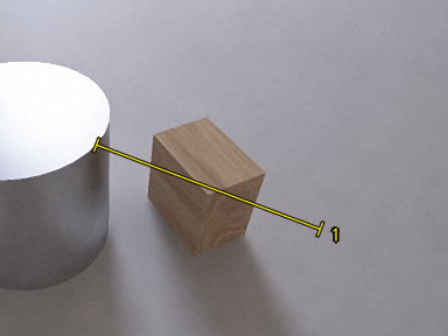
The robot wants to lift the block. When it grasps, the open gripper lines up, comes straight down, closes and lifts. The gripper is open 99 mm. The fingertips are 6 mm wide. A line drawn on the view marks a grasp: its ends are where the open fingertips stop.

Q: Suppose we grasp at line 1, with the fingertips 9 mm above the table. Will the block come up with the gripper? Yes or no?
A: No
